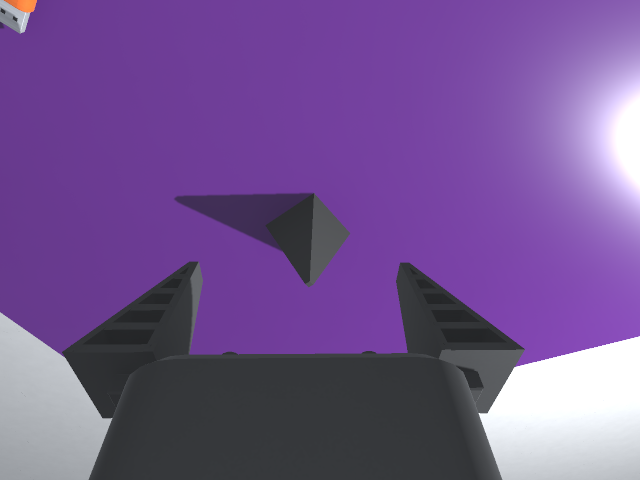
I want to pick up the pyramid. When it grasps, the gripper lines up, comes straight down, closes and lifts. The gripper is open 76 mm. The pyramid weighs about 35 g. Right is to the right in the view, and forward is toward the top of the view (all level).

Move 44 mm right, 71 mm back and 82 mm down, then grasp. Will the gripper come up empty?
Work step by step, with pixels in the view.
Open fingertips: (313, 263) and (426, 263)
Their height above the table: 34 mm
Way in: a finger hits the pyramid at (313, 284).
Answer: Yes

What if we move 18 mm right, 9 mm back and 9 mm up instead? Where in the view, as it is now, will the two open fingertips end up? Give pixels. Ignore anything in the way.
(248, 304) and (445, 304)

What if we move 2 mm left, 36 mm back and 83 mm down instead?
(236, 220) and (361, 221)

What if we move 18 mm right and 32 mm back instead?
(256, 324) and (428, 323)

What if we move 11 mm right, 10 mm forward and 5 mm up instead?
(223, 259) and (434, 260)
